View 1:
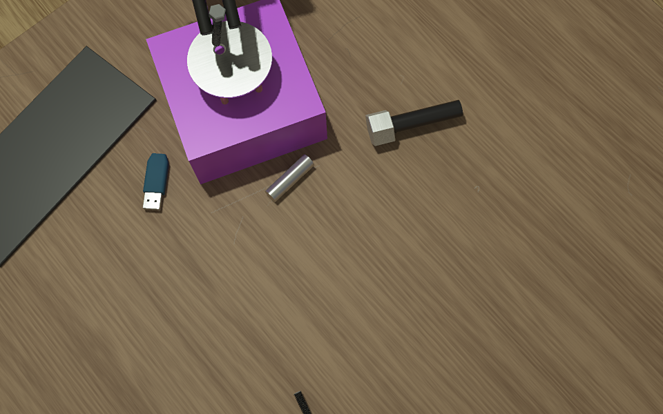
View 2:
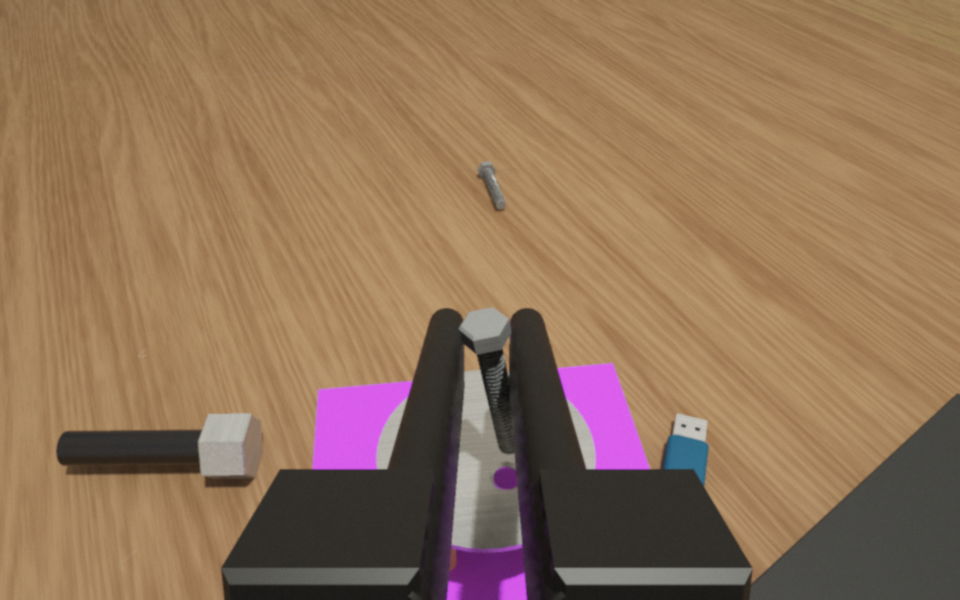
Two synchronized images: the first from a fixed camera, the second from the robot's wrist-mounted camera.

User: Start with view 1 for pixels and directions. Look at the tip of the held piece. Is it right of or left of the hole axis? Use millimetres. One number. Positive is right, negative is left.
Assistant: -0.8

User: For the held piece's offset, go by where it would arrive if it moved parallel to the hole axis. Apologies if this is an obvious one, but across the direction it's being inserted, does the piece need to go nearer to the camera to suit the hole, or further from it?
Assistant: further

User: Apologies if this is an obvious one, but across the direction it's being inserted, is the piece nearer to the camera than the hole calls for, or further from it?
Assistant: nearer

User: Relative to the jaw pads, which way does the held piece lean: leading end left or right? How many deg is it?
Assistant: 9° left

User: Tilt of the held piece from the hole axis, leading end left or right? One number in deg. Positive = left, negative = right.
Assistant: +9

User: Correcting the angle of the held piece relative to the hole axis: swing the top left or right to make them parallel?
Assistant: Left
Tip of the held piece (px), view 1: (216, 42)
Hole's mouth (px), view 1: (219, 49)
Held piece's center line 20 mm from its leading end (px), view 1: (216, 27)
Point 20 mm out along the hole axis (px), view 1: (214, 34)
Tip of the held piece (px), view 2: (510, 445)
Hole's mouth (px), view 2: (506, 475)
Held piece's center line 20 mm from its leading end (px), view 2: (497, 388)
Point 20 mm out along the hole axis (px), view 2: (508, 424)
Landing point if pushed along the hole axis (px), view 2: (509, 473)
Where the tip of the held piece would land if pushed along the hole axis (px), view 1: (218, 50)

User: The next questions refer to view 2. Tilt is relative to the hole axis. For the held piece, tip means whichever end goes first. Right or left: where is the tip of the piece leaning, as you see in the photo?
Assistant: right

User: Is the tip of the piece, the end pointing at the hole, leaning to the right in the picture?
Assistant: Yes
